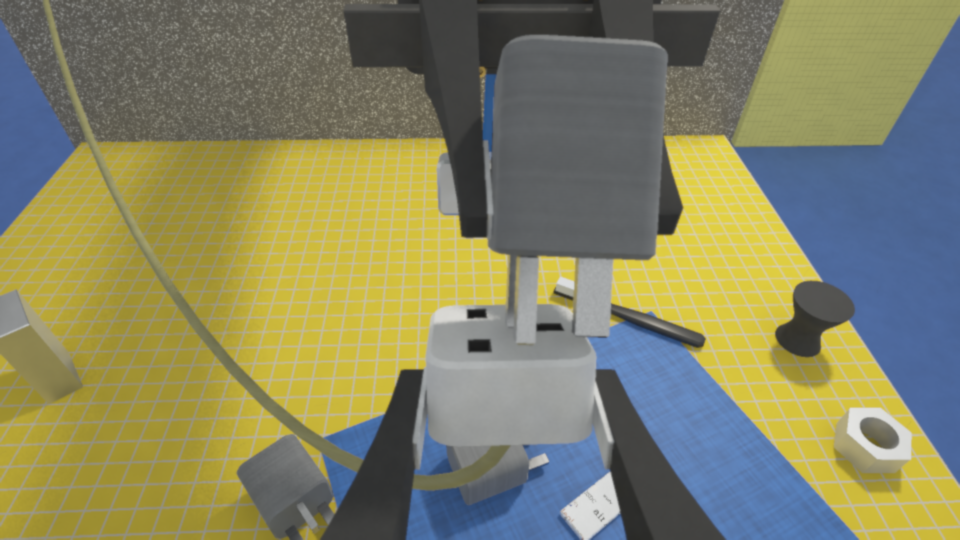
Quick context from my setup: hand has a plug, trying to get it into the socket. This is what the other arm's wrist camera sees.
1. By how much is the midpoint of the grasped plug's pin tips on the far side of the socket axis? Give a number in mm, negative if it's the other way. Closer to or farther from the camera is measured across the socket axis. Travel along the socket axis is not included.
-10.6

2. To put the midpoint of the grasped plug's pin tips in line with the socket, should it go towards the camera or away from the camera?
Away

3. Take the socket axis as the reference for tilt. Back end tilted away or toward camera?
away

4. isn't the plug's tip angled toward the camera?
yes

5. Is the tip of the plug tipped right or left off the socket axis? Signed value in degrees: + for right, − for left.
-1

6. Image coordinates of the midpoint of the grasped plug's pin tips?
(558,335)

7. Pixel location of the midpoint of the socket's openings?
(514,327)

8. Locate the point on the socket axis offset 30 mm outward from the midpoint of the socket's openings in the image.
(516,211)

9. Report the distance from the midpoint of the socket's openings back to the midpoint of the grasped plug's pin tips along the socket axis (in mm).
2.6 mm

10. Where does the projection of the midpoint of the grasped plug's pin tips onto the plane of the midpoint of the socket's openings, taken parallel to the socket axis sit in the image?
(558,345)

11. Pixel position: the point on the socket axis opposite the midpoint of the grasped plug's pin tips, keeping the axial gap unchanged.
(515,318)

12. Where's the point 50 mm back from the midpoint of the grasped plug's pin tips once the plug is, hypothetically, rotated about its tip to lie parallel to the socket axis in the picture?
(566,114)
